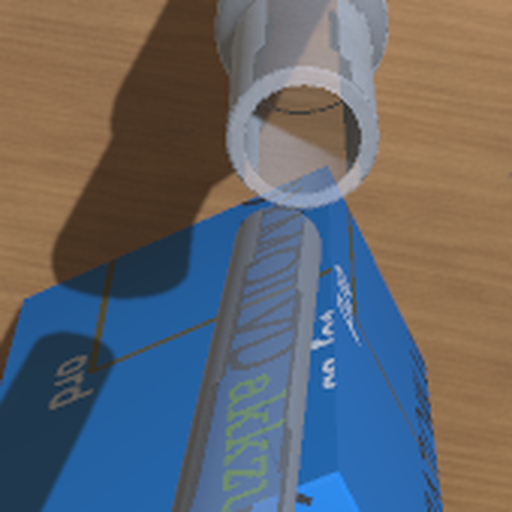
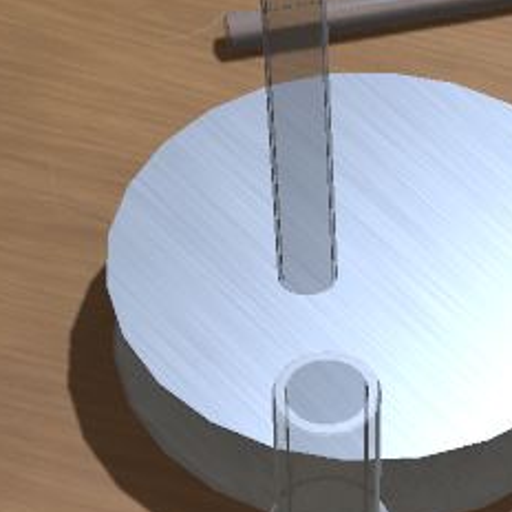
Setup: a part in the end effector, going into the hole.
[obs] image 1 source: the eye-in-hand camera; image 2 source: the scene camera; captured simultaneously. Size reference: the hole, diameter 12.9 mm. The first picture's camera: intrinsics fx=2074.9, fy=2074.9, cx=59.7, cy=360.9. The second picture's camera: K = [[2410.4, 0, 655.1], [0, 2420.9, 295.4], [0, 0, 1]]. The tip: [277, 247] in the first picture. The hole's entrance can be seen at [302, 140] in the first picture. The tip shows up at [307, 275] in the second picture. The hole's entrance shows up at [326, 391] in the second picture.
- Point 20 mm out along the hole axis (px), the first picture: [302, 210]
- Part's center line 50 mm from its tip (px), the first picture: [245, 441]
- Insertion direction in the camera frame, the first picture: [0.10, -0.45, 0.89]
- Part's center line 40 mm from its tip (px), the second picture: [296, 53]
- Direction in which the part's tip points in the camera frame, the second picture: [-0.06, 0.74, 0.67]
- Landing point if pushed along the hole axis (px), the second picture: [310, 394]
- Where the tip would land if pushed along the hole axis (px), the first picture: [279, 146]
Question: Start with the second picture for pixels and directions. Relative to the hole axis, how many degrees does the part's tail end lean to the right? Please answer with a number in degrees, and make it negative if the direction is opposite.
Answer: -1
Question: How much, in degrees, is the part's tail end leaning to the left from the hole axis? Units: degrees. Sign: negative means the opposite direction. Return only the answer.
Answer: +1
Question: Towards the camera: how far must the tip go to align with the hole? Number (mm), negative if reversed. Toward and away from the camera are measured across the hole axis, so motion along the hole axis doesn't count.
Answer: -0.4
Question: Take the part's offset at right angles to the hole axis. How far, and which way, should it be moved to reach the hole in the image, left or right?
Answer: 2.6 mm right
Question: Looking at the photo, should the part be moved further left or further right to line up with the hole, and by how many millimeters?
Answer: Further right, 2.6 mm
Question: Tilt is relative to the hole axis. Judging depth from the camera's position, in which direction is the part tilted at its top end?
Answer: Away from the camera's position
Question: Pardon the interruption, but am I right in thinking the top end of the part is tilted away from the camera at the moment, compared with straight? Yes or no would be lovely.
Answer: Yes
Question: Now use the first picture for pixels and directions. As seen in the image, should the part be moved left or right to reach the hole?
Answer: Right
